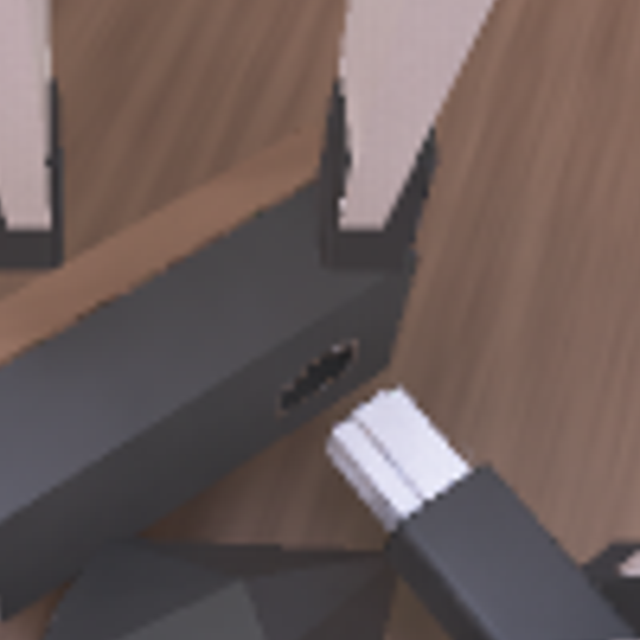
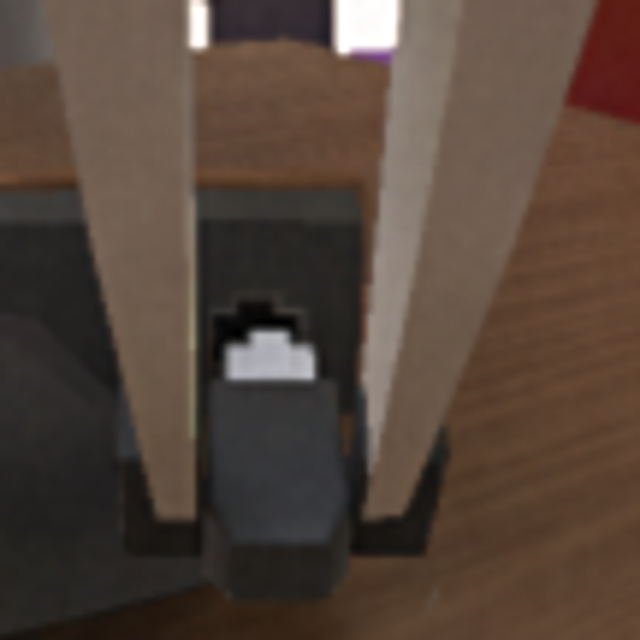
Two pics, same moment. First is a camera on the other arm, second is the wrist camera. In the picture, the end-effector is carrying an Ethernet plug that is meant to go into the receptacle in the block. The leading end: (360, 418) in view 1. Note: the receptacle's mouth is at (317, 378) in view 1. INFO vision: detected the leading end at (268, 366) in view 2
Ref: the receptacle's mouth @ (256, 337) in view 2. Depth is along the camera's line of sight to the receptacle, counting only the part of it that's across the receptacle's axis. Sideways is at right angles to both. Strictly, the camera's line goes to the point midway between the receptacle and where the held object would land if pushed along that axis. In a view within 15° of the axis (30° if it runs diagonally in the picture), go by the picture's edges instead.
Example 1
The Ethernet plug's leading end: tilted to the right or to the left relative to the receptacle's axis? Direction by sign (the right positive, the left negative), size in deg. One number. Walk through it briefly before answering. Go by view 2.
Leading end at (268, 366)
50 mm back along its center line: (279, 570)
If it were straight, that would be at (284, 546)
The difference has a component of 6.9 px to the left
At about 9.44 px/mm, that's 6.9 / 9.44 = 0.7 mm
Its back end leans asin(0.7 / 50) = 1° that way, so its leading end points to the right
Final answer: 1
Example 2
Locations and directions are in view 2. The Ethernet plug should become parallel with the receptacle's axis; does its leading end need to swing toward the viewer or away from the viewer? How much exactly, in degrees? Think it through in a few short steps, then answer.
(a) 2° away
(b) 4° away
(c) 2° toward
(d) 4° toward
If it were straight, the Ethernet plug would be seen about 22° from end-on
It's seen about 26° from end-on
Its back end leans 26 - 22 = 4° away from the viewer, so its leading end points toward the viewer
Final answer: b
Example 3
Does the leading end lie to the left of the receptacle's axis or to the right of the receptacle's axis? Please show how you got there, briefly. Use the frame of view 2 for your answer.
Leading end at (268, 366), receptacle at (256, 337)
Gap along the axis ≈ 7.6 mm
Pushed straight in, it lands at (267, 346)
Its miss has a component of 10.1 px to the right
Scale that way ≈ 6.93 px/mm
Offset = 10.1 / 6.93 = 1.5 mm
Final answer: right
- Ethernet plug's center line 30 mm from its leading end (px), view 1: (511, 600)
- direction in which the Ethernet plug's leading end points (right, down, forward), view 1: [-0.56, -0.70, 0.44]
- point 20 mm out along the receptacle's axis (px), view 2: (260, 392)
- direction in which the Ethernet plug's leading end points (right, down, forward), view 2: [0.01, -0.51, 0.86]
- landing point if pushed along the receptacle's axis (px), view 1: (325, 377)
